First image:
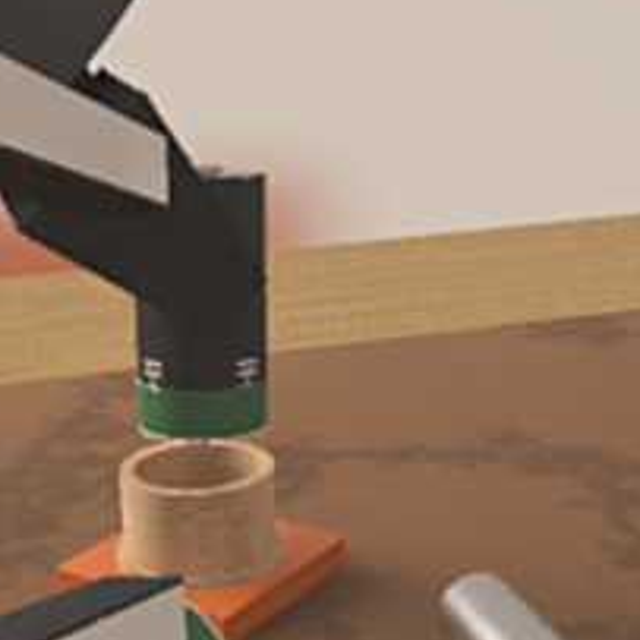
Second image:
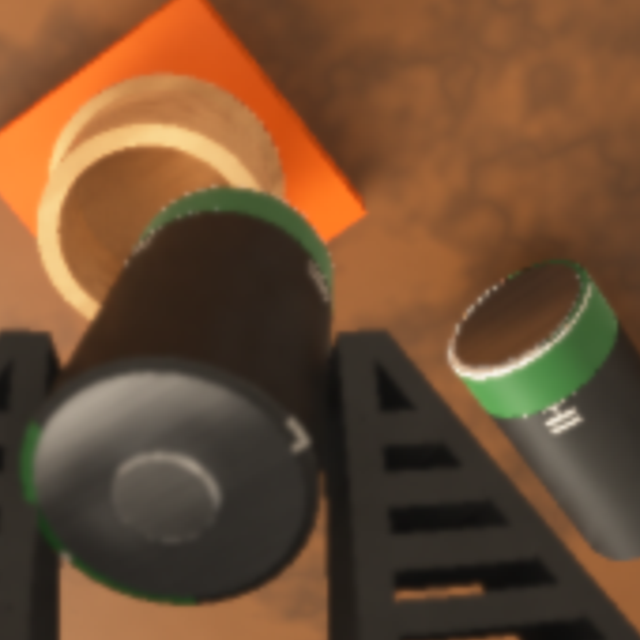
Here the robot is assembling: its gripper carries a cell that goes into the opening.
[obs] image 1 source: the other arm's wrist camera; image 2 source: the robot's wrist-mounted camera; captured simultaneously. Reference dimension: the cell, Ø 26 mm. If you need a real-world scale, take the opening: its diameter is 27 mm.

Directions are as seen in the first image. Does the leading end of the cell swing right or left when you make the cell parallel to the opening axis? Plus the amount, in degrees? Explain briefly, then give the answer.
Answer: Leading end at (203, 427)
50 mm back along its center line: (198, 173)
If it were straight, that would be at (188, 176)
The difference has a component of 9.7 px right
At about 5.27 px/mm, that's 9.7 / 5.27 = 1.8 mm
Its tail end leans asin(1.8 / 50) = 2° that way, so its leading end points left
Final answer: 2 deg right
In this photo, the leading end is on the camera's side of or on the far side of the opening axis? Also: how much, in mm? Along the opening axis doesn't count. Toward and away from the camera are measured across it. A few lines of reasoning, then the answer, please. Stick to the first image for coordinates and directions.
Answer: The first image: leading end at (203, 427), opening at (196, 465)
The second image: leading end at (232, 281), opening at (152, 236)
Let g be the gap along the axis, d the offset away from the first image's camera, and s the offset to the right in the first image
s ≈ 2.0 mm
In the first image it looks 7.6 mm out along the axis: 0.93 g + 0.36 d = 7.6
In the second image it looks 11.3 mm across the axis (right is positive): -1.0 d - 0.02 s = 11.3
Solving: g = 12.6 mm, d = -11.3 mm
Final answer: 11.3 mm to the camera's side
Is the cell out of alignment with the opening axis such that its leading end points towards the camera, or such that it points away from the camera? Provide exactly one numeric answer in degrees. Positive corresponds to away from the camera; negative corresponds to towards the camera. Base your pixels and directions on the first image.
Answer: -5
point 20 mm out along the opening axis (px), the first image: (190, 375)
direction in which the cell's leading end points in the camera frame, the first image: [0.02, 0.97, 0.23]
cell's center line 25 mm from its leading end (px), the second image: (206, 367)
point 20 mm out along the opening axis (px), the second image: (135, 299)
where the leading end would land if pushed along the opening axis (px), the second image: (235, 243)
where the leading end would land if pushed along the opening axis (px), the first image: (207, 484)
